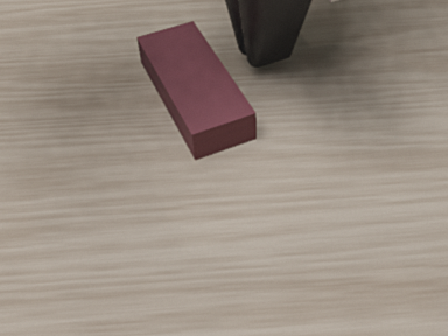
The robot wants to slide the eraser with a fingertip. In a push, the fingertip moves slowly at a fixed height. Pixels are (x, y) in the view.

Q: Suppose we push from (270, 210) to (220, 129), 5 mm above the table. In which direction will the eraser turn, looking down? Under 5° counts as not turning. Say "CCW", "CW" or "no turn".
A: no turn

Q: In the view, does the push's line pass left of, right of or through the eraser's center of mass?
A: Through it

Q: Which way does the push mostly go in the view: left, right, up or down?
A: up
